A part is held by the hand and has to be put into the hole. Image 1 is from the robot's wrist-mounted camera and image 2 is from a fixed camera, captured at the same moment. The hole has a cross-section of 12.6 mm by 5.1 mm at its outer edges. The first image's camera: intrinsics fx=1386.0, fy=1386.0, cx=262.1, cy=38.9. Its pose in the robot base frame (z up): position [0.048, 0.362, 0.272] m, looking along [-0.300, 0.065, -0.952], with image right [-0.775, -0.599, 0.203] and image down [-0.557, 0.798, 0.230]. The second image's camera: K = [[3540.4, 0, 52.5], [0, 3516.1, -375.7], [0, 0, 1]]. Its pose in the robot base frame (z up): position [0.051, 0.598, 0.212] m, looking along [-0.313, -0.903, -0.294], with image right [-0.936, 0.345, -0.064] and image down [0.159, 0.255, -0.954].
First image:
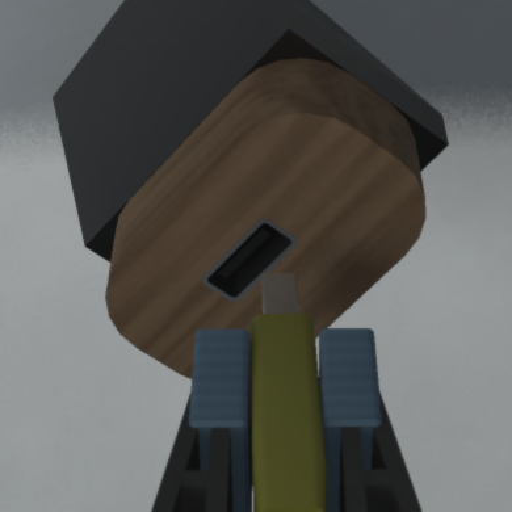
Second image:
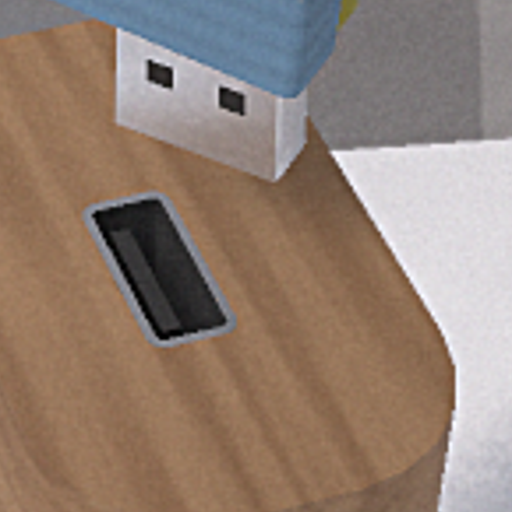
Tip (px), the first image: (279, 311)
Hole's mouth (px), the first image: (249, 260)
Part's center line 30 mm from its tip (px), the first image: (287, 476)
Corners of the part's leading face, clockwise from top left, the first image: (261, 272), (296, 271), (297, 348), (262, 349)
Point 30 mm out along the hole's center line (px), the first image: (246, 421)
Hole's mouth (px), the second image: (158, 267)
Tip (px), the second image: (208, 135)
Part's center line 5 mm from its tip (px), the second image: (211, 76)
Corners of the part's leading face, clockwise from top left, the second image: (144, 87), (306, 146), (275, 185), (112, 125)
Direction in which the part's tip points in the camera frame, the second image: [-0.01, 0.85, 0.53]
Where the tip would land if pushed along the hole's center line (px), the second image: (198, 237)
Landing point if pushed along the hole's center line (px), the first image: (278, 266)

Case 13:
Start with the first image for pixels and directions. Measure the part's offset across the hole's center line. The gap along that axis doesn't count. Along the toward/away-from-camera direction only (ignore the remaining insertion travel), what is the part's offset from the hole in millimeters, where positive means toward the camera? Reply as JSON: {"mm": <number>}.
{"mm": -1}

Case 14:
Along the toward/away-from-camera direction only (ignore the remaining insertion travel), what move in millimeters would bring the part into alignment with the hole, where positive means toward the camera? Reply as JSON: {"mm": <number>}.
{"mm": 1}

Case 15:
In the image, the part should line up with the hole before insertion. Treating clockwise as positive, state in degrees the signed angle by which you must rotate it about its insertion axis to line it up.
+40°

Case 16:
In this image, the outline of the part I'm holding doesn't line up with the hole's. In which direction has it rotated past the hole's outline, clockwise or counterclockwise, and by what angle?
Counterclockwise, 40°.

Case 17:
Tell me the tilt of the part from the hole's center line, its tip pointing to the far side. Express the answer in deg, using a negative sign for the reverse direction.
3

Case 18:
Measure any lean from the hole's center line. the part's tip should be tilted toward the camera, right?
yes

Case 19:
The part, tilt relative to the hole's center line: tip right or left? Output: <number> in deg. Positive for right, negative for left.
-1

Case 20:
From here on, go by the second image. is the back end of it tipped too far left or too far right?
left
